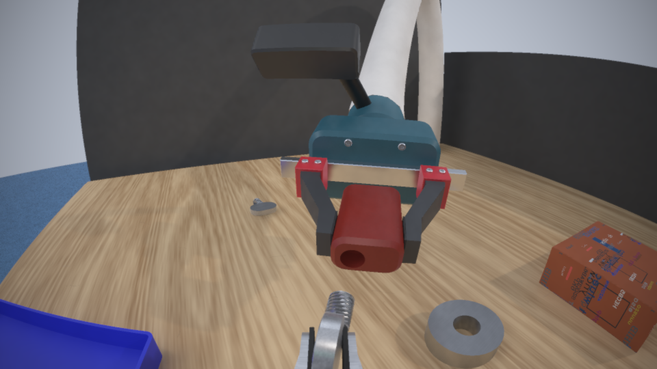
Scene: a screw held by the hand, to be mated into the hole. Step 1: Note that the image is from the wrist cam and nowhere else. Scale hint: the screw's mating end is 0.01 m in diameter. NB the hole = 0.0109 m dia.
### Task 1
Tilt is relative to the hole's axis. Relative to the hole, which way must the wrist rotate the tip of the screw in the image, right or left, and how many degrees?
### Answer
Left, 3 degrees

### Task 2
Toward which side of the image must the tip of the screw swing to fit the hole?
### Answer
Left

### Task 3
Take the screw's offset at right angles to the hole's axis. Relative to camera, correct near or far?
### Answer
Far
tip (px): [341, 298]
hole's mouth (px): [352, 259]
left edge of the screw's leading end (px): [329, 296]
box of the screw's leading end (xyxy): [329, 290, 354, 306]
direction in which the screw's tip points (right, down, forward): [0.20, -0.49, 0.85]
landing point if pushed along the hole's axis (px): [348, 256]
